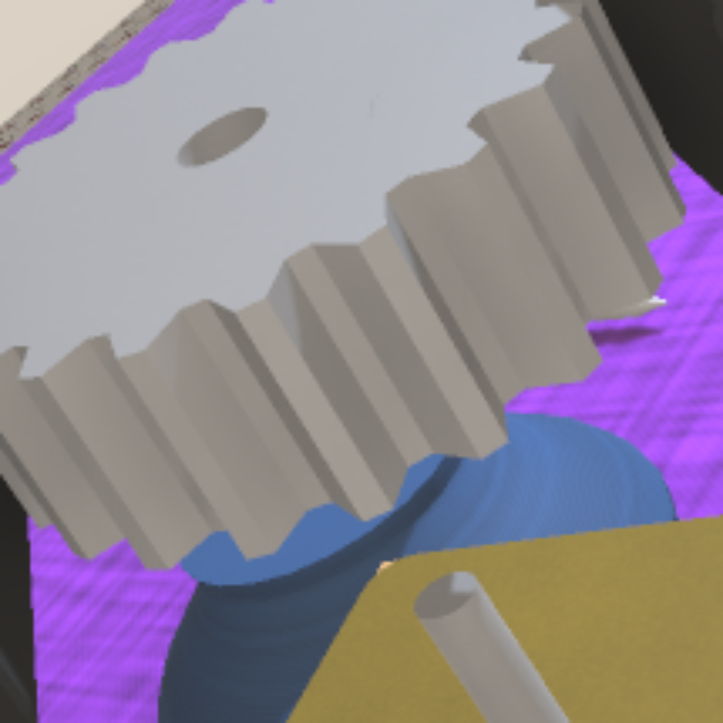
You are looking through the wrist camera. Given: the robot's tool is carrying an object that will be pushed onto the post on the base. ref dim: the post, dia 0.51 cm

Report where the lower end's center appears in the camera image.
x=326, y=314
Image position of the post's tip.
x=445, y=595
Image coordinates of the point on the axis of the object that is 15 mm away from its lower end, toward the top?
x=224, y=141
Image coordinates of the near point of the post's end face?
x=454, y=611
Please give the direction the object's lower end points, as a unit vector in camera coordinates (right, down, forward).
[0.52, 0.79, 0.31]
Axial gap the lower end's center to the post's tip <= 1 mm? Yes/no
No
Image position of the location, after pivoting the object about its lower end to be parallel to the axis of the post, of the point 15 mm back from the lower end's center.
x=213, y=140
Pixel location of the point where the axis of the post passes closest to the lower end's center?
x=277, y=340
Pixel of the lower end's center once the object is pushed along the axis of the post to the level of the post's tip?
x=493, y=571
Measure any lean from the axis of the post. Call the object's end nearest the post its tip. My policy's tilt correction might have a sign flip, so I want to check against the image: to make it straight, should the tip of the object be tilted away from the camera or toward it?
The tip should be tilted toward the camera.
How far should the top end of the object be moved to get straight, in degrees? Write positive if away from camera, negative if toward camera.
+6°
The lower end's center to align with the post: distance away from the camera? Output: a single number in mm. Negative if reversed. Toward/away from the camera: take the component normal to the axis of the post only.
0.7
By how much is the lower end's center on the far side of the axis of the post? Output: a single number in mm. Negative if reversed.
-0.7
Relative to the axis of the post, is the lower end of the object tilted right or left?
Left
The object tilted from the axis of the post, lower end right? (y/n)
No
